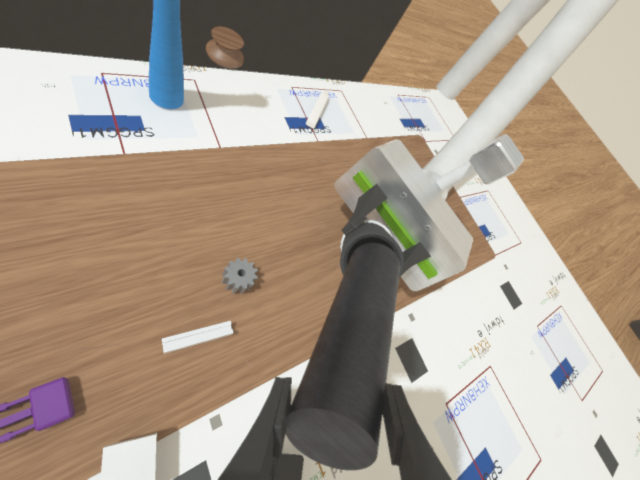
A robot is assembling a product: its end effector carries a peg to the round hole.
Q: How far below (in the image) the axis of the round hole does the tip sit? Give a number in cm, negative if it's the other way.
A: 0.0
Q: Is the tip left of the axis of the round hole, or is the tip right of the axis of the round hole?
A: right
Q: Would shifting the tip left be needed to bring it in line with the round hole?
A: yes
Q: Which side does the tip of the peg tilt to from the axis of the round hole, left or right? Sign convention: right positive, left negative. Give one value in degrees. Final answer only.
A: +11
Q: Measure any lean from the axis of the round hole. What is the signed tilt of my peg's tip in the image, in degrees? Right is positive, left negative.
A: 11°
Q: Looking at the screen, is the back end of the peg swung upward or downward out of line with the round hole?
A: downward
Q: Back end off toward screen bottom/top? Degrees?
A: Toward screen bottom, 18°
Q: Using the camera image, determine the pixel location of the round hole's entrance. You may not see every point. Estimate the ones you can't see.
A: (371, 262)
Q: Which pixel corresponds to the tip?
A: (374, 265)
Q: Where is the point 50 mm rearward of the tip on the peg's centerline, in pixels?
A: (360, 319)
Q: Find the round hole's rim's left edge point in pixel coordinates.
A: (346, 262)
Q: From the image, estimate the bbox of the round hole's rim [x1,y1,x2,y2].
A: [346, 237, 397, 286]
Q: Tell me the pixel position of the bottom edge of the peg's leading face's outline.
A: (375, 285)
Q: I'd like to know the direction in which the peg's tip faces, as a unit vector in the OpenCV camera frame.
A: [0.26, -0.45, 0.86]
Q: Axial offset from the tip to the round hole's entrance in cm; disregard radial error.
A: Unclear from nearly end-on: about 0 to 2 cm. A look from the side would help.
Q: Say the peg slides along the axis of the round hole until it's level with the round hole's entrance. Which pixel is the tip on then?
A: (374, 262)
